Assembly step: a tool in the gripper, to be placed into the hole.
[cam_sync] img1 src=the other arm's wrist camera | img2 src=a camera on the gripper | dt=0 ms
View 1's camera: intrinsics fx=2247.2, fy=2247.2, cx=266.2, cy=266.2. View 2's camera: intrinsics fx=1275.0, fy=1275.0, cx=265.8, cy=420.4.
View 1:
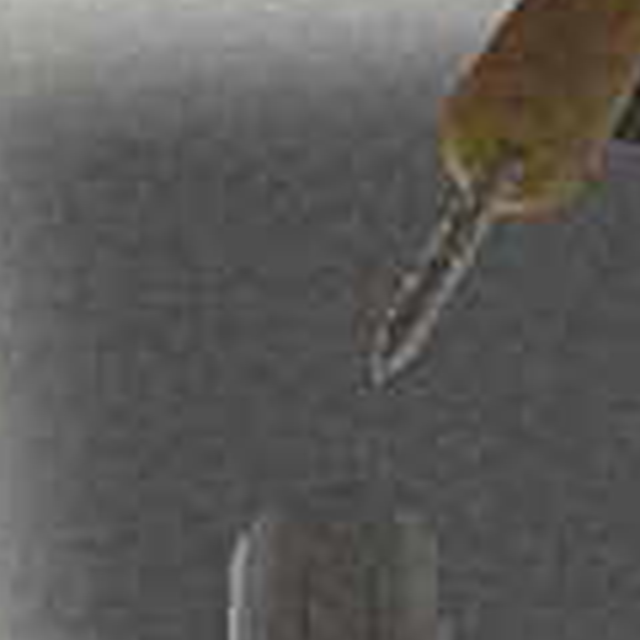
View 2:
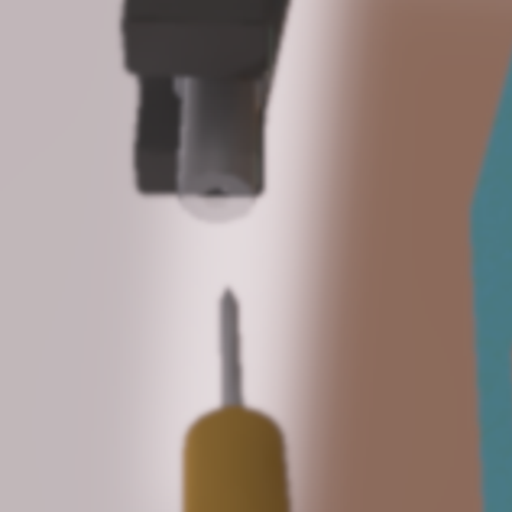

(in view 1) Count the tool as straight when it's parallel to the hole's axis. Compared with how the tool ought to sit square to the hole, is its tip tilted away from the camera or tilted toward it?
Away from the camera
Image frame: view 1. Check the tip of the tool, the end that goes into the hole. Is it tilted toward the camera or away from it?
Away from it
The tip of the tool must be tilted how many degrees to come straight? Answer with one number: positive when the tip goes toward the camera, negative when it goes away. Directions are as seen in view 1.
+2°
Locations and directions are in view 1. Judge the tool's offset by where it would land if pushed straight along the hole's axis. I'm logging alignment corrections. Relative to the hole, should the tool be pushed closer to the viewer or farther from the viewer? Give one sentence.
It should be pushed farther from the viewer.
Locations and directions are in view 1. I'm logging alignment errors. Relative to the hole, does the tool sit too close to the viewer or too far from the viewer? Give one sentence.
It sits too close to the viewer.
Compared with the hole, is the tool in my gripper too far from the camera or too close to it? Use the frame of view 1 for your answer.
It's too close to the camera.
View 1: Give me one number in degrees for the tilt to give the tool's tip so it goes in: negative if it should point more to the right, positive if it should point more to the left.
-19°
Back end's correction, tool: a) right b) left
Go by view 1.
b
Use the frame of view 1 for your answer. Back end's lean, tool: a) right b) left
a
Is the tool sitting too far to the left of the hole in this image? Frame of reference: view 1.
No
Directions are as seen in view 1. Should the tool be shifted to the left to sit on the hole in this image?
Yes
